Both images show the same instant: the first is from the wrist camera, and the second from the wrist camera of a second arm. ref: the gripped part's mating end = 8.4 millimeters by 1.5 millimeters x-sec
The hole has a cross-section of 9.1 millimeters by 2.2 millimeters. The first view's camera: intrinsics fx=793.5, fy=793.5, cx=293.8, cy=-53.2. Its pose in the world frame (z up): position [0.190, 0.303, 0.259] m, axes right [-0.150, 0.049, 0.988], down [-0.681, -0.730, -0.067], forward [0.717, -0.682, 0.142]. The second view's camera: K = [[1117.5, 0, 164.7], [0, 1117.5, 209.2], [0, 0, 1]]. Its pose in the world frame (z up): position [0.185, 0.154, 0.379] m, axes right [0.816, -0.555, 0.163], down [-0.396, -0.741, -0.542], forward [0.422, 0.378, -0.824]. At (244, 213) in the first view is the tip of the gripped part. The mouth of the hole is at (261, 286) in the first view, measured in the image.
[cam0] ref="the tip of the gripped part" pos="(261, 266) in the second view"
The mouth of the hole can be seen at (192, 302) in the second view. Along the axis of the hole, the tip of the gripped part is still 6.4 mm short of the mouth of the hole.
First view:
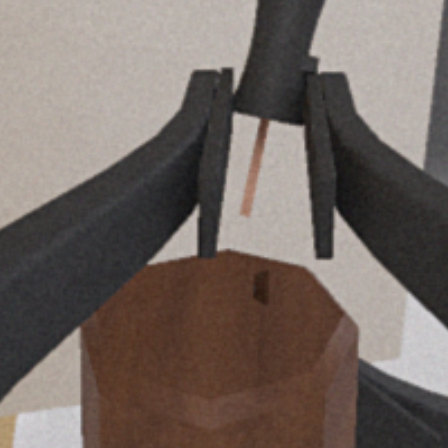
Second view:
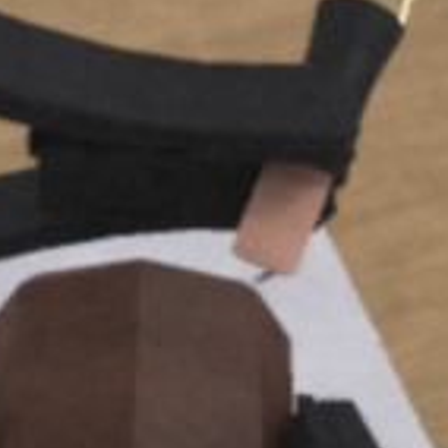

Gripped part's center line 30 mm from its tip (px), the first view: (286, 17)
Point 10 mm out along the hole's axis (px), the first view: (262, 218)
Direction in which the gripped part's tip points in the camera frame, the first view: [-0.21, 0.95, -0.23]
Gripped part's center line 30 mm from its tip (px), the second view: (344, 58)
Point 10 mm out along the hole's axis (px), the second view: (193, 226)
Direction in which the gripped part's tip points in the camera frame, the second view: [-0.38, 0.88, -0.29]
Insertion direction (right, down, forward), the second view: [-0.02, 0.87, -0.49]
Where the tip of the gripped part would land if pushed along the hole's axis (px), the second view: (262, 314)
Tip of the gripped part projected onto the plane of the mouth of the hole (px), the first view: (244, 254)
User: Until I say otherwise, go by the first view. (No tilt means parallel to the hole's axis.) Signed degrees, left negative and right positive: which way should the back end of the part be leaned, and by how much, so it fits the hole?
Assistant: -11°
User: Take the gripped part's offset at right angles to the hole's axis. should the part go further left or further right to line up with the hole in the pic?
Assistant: further right
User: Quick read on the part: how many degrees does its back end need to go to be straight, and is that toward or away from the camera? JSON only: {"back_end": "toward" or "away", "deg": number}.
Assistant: {"back_end": "toward", "deg": 21}
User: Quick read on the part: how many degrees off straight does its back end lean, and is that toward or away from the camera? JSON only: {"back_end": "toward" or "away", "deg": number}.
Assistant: {"back_end": "away", "deg": 21}
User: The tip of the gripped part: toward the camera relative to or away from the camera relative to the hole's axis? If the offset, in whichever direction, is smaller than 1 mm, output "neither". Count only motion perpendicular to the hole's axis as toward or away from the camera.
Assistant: Away
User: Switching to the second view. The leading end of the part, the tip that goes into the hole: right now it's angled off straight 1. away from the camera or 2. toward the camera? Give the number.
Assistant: 1
